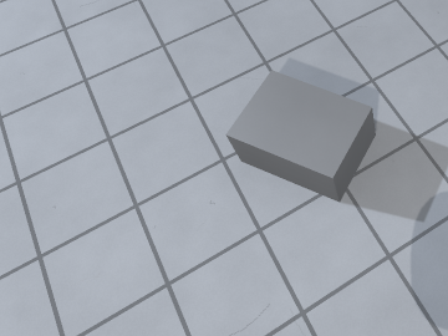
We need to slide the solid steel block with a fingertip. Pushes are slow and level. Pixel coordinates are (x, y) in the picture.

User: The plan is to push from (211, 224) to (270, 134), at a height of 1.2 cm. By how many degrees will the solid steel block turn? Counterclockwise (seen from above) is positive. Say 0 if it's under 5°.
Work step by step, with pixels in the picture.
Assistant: In the picture, it goes mostly up.
The center of mass is at (305, 134).
The push's line passes left of the center of mass.
Pushing up, left of the center of mass, turns it clockwise.
Answer: -27
